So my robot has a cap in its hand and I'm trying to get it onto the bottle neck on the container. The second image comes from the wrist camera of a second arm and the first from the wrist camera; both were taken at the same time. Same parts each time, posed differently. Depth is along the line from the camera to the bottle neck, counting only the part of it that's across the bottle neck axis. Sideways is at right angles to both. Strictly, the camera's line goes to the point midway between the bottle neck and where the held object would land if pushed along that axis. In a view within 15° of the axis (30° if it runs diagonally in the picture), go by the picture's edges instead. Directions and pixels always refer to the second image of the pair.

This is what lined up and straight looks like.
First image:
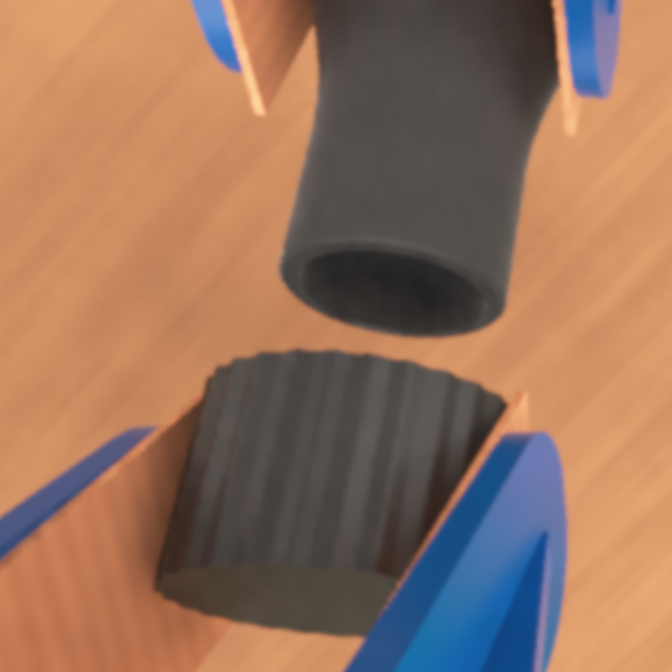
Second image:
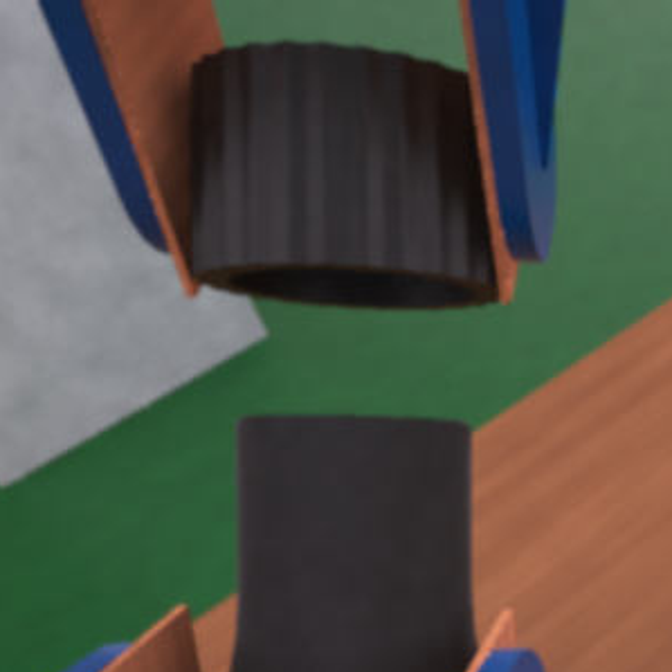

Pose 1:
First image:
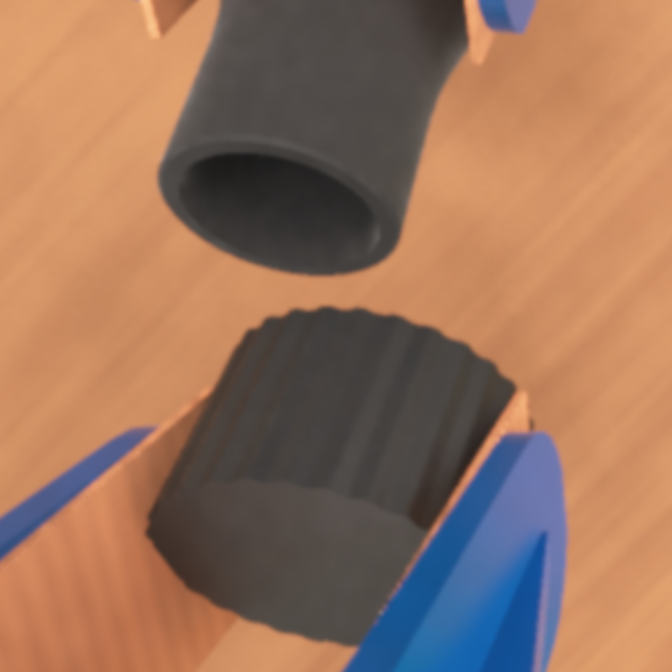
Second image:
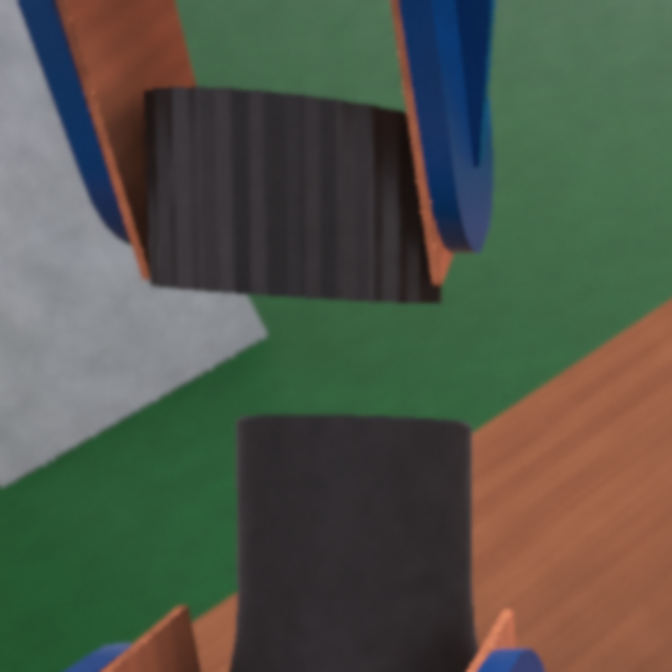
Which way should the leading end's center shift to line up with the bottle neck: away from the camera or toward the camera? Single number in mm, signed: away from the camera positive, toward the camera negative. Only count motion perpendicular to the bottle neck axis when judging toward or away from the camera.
-12.9
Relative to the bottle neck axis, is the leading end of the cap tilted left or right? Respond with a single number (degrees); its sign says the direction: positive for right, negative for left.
-0.1
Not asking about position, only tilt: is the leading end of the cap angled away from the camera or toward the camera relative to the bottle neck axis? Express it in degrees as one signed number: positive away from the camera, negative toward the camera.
9.4
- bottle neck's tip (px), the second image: [357, 420]
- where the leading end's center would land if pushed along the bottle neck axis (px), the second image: [302, 425]

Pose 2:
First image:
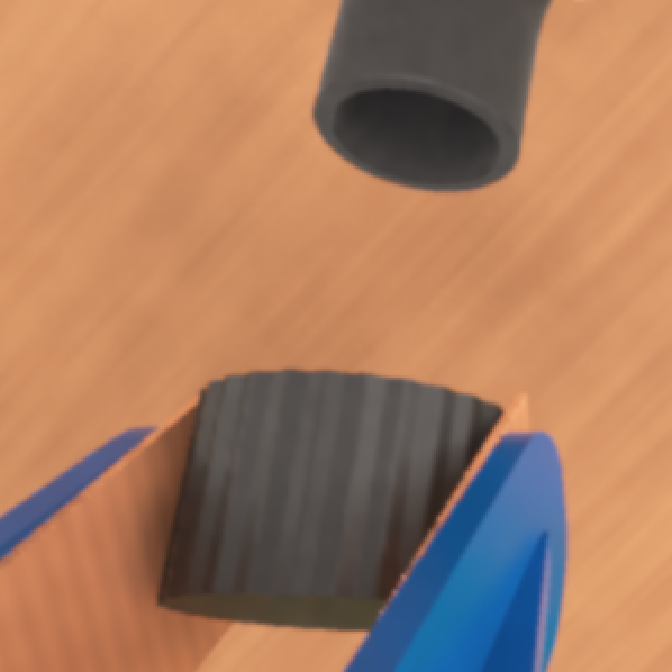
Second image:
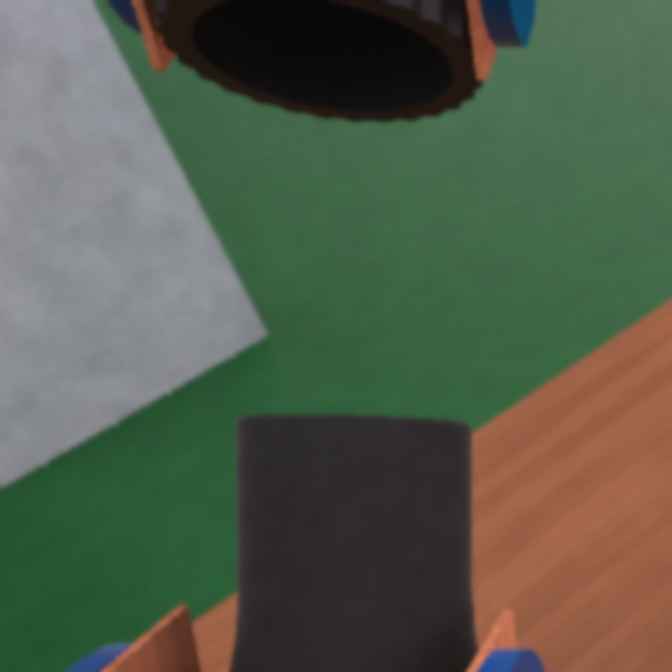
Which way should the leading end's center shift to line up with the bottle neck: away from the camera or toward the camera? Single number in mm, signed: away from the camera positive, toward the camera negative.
1.7
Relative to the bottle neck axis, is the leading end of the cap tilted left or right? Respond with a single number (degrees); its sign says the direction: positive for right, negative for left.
-2.1
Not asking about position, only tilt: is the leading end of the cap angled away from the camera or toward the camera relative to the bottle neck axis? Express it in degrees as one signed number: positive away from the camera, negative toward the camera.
-6.6
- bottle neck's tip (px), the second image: [357, 420]
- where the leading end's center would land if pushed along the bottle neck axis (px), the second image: [329, 418]

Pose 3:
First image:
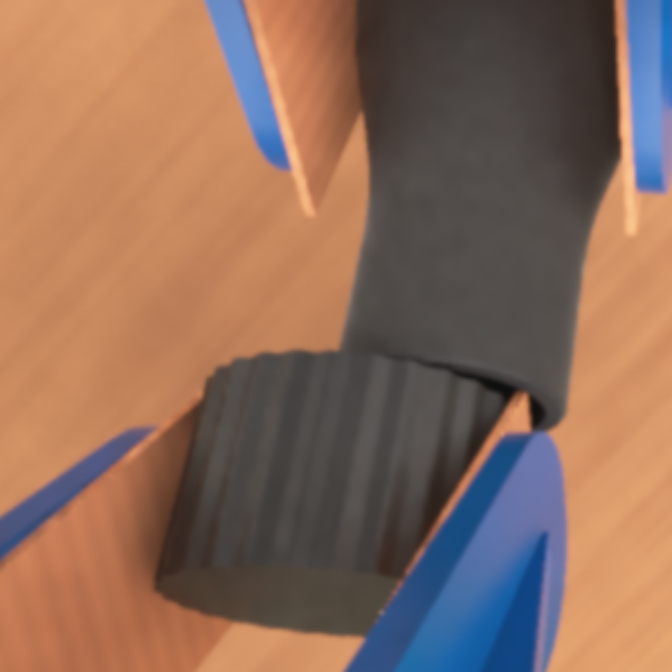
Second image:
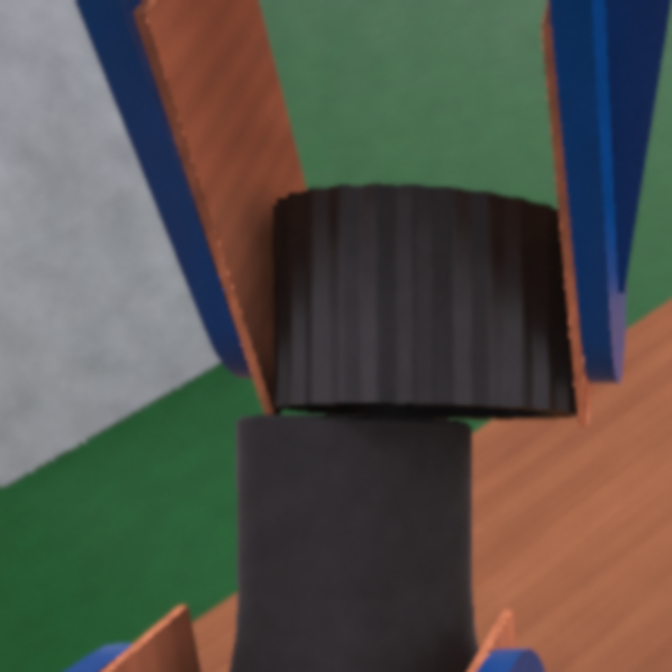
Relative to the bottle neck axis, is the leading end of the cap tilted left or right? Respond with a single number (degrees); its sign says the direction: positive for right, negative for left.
0.0
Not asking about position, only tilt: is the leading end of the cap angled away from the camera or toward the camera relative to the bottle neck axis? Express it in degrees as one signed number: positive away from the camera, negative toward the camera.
0.0
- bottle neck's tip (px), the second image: [357, 420]
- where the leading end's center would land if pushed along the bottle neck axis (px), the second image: [434, 421]

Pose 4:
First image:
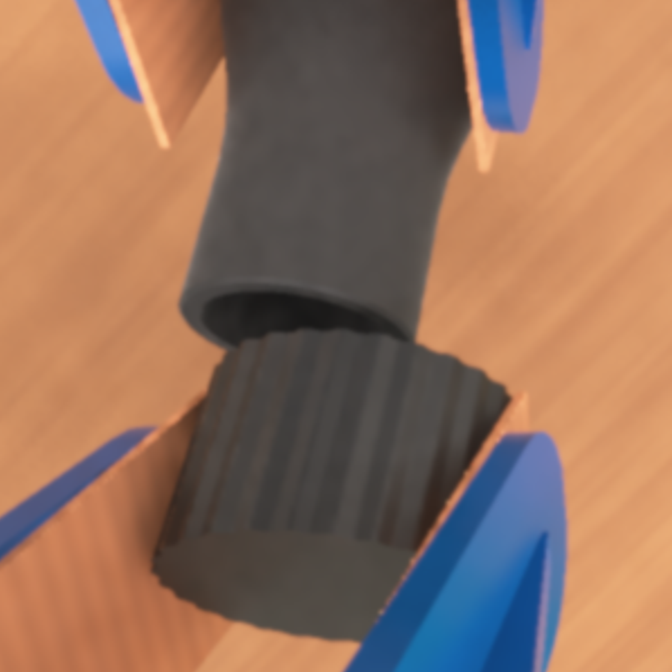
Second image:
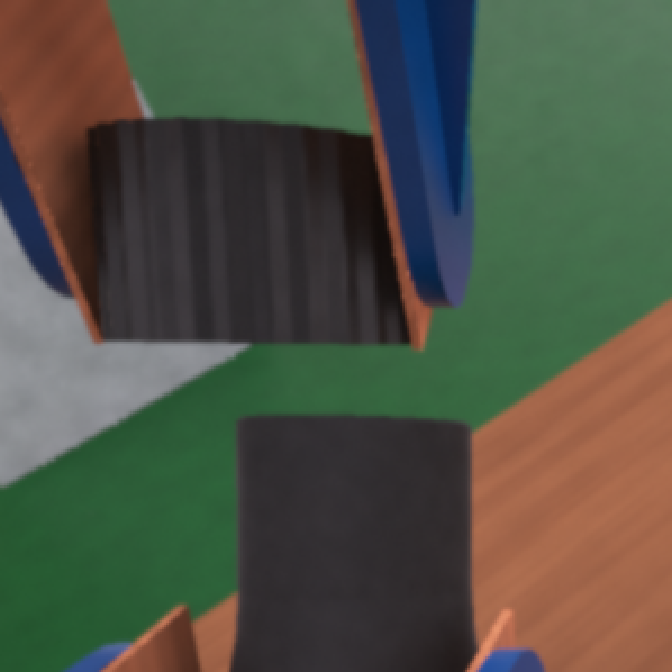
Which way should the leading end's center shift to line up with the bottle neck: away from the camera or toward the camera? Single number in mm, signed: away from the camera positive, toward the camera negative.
-3.0
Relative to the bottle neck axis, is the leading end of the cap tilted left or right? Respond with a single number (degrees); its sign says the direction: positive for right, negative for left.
2.2
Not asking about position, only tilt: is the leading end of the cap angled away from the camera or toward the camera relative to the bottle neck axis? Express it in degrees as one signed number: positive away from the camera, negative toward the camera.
6.1
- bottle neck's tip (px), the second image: [357, 420]
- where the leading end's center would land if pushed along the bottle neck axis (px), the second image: [271, 419]
